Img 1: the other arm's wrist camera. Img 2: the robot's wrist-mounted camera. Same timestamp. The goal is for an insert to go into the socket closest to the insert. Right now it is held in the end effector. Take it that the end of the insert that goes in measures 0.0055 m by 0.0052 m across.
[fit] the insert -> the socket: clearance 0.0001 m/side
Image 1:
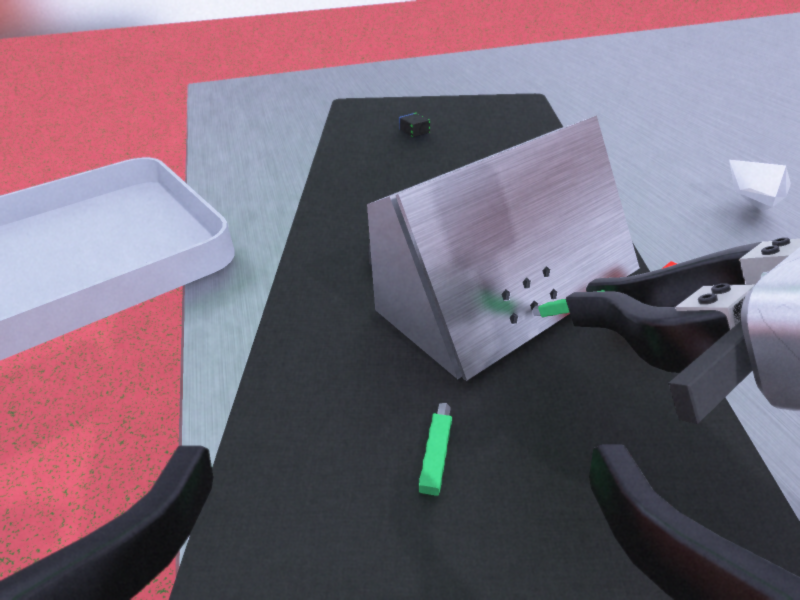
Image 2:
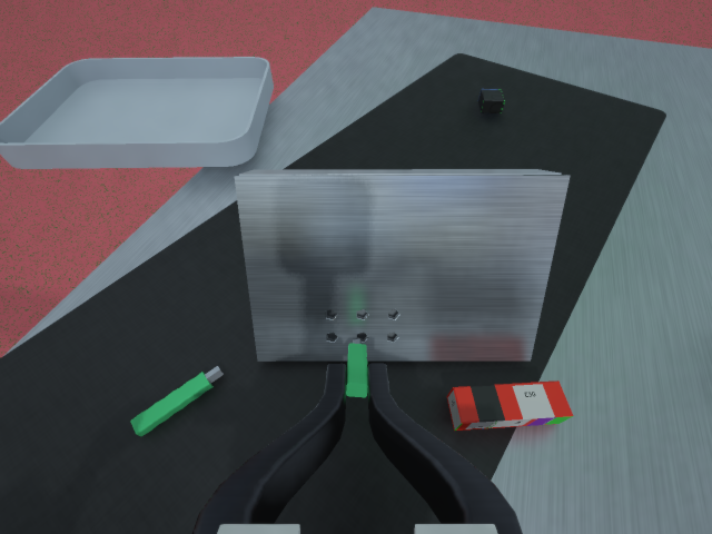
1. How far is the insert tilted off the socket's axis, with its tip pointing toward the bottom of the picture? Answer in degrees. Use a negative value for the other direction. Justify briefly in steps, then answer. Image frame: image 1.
Tip at (536, 311)
20 mm back along its center line: (564, 306)
If it were straight, that would be at (566, 312)
The difference has a component of 6.3 px toward the top of the picture
At about 2.12 px/mm, that's 6.3 / 2.12 = 3.0 mm
Its rear end leans asin(3.0 / 20) = 9° that way, so its tip points toward the bottom of the picture
So: 9
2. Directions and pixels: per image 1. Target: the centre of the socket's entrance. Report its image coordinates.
(534, 306)
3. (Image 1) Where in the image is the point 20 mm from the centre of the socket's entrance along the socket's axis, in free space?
(564, 306)
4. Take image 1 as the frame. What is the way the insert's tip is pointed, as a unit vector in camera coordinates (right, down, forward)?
[-0.44, 0.15, 0.89]
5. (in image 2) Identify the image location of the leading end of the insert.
(357, 343)
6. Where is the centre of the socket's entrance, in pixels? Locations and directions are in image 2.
(362, 337)
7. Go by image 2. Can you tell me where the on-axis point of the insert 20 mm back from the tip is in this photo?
(357, 362)
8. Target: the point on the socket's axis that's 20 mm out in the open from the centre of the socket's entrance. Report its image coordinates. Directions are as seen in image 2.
(362, 361)
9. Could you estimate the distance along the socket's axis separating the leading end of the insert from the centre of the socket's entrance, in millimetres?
2.6
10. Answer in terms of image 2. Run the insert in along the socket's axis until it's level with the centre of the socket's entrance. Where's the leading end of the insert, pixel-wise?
(357, 340)
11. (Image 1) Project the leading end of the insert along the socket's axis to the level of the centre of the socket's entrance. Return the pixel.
(532, 311)
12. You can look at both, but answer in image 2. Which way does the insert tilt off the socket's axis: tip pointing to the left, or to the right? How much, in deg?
0°
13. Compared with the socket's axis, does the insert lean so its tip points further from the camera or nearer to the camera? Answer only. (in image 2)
Further
